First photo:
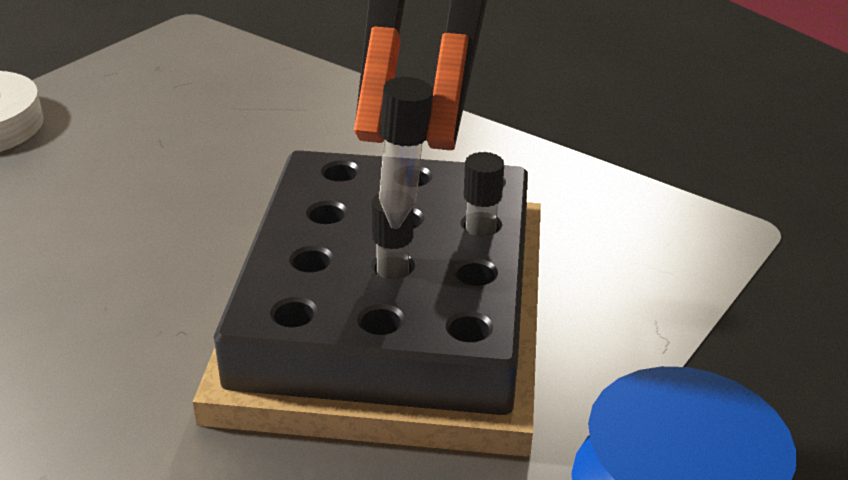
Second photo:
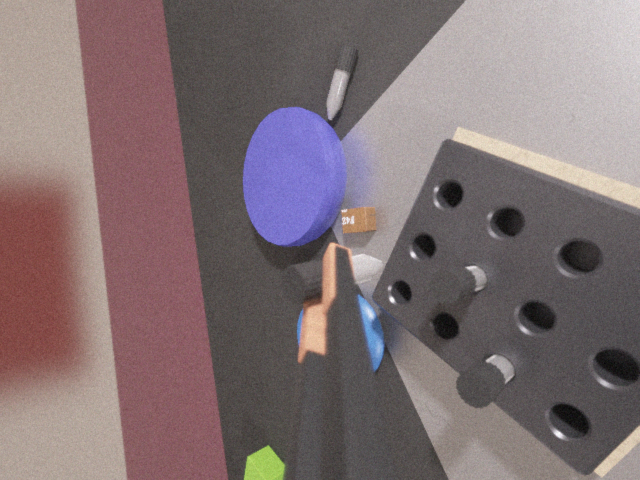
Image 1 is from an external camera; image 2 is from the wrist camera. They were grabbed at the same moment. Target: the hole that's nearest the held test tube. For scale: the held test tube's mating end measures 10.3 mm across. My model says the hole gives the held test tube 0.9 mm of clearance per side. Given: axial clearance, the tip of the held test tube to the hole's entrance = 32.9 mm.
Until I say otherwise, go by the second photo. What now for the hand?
Swing the held test tube's tail end 4° toward the top of the picture and 3° toward the viewer, pivoting on its tip. Shift the held test tube 4.6 mm toward the top of the picture and 0.7 mm toward the viewer. Then slide it straight in.

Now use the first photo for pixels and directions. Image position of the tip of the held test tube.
[395, 226]

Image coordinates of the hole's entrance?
[380, 319]

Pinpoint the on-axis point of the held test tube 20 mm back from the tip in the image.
[400, 166]

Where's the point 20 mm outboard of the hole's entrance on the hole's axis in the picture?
[380, 266]

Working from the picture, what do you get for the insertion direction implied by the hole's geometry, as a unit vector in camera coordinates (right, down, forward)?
[-0.01, 0.81, 0.59]

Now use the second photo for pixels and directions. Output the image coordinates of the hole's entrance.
[422, 247]

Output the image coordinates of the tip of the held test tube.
[380, 263]

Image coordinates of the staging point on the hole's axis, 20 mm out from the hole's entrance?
[398, 250]

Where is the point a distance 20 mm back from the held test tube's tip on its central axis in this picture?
[345, 272]

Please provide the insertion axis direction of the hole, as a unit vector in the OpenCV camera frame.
[0.73, -0.05, 0.69]

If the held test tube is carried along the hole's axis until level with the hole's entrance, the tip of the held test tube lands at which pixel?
[422, 257]

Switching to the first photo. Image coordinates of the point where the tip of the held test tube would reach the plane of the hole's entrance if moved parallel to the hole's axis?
[395, 315]
